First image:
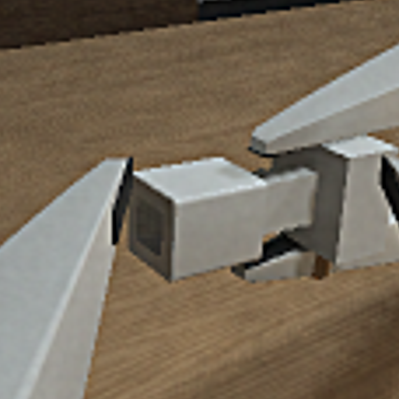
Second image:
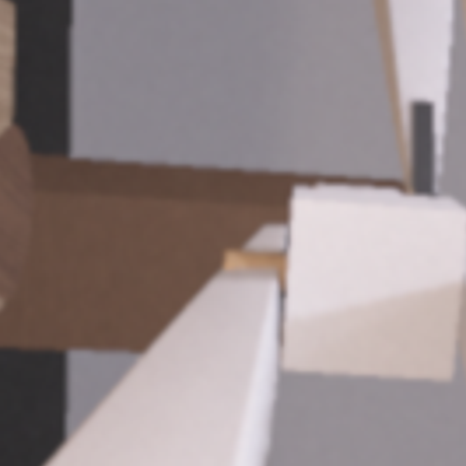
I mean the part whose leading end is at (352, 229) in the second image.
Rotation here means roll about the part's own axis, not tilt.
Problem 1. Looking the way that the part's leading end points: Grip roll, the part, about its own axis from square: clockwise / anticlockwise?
clockwise
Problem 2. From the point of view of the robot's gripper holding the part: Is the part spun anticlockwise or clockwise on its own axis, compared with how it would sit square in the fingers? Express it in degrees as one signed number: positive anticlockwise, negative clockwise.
-4.4
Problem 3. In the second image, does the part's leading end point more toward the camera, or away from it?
away
